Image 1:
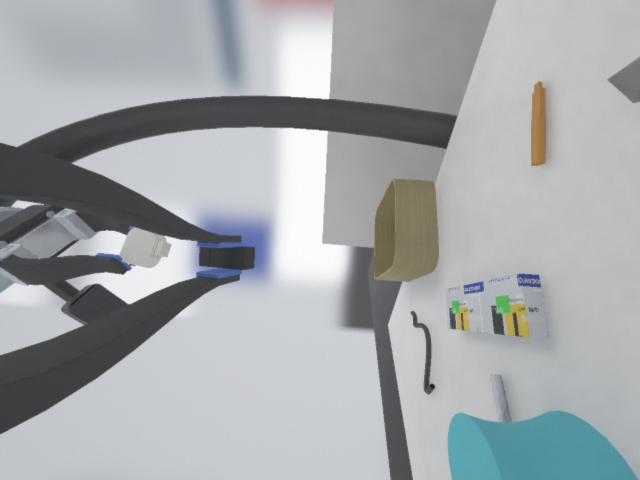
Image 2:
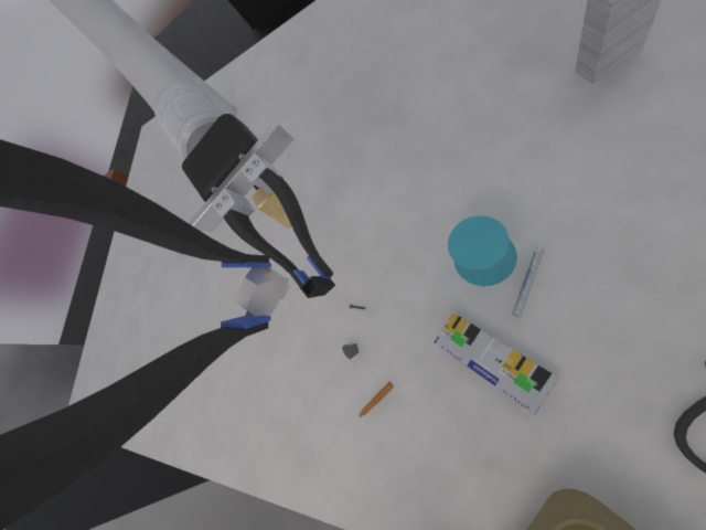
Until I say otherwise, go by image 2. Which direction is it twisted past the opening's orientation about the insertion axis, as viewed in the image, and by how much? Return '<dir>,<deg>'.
counterclockwise,19
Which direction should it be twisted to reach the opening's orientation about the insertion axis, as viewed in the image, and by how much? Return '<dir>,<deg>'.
clockwise,19
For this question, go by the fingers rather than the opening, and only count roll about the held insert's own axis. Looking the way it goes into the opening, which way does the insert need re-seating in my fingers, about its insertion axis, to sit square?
Counterclockwise
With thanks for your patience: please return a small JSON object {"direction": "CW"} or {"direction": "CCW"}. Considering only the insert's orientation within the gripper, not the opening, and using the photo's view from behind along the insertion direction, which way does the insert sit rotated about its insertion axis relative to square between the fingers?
{"direction": "CW"}
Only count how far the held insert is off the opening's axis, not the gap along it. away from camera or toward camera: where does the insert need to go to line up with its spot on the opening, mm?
toward camera, 2.1 mm
